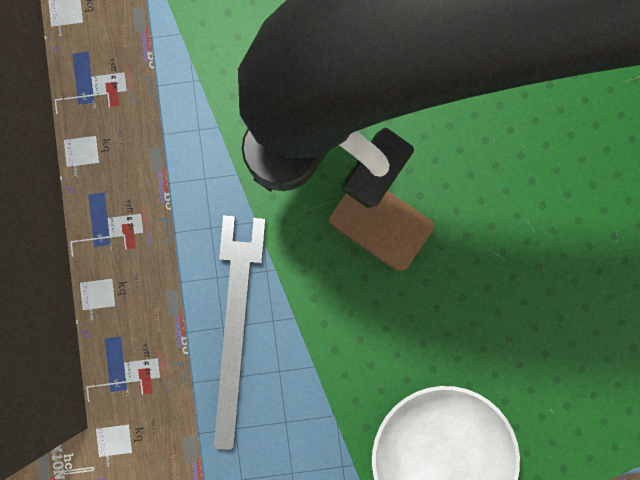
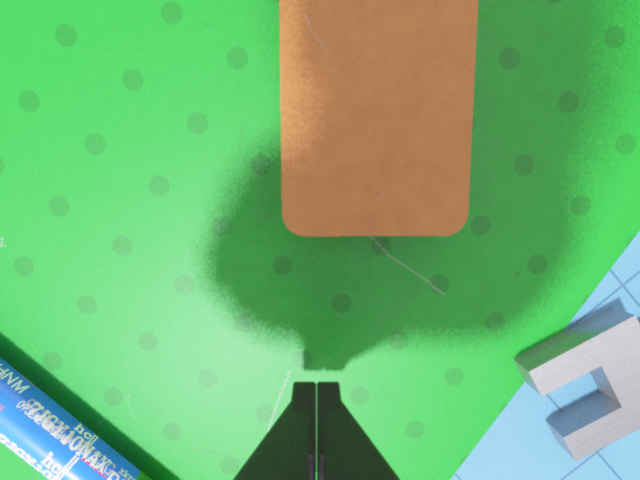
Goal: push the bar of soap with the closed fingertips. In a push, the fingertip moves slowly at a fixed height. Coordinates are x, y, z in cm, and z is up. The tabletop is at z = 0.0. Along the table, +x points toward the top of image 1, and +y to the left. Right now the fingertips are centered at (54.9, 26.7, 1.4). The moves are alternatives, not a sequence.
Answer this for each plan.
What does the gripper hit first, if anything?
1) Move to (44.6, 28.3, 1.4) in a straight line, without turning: Nothing
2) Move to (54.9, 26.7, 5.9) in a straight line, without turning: Nothing
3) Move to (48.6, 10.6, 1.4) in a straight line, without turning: The bar of soap
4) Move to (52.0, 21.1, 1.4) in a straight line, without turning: The bar of soap
